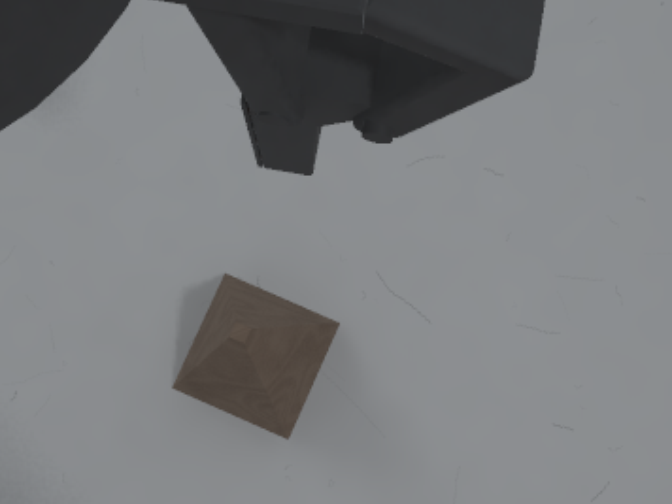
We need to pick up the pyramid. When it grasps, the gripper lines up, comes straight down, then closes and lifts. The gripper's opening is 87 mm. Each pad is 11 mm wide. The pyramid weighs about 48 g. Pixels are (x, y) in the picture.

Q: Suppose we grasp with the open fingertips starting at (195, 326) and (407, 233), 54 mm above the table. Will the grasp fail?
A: Yes
